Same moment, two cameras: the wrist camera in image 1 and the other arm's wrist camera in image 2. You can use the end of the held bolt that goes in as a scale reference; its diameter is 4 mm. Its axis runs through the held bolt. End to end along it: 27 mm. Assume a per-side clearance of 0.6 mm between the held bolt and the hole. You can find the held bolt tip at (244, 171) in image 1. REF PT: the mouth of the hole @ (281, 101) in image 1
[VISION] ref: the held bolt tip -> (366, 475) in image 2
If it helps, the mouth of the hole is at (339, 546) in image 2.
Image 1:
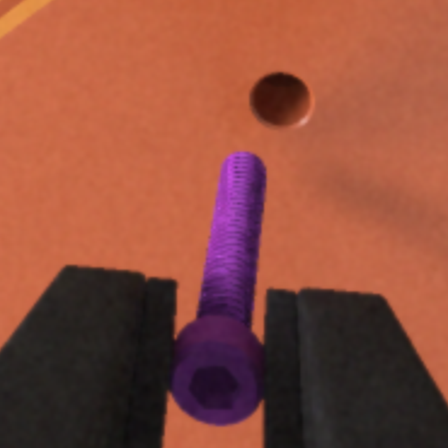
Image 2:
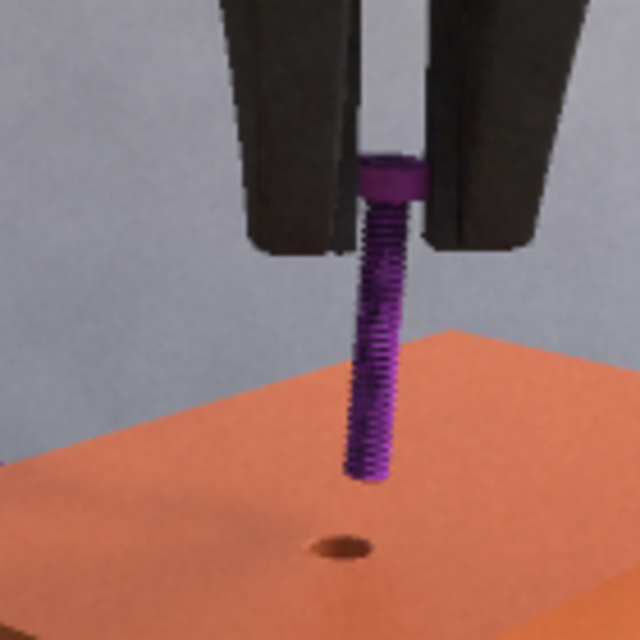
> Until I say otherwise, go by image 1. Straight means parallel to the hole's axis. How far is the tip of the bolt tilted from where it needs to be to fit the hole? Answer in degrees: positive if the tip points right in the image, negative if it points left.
+2°
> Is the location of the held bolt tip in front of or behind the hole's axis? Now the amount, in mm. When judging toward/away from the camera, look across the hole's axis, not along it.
Behind, 4.4 mm
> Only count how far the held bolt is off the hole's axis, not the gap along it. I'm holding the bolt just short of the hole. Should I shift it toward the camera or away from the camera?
I should shift it toward the camera.
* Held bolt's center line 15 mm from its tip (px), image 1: (229, 277)
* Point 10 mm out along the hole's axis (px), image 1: (281, 159)
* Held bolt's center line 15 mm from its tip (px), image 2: (379, 299)
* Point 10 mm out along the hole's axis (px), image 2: (343, 428)
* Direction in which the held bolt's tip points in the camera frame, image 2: [-0.06, 0.98, 0.21]
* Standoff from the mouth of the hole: 4.5 mm
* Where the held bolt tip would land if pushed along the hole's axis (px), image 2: (364, 526)
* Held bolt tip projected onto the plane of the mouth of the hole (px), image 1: (245, 144)
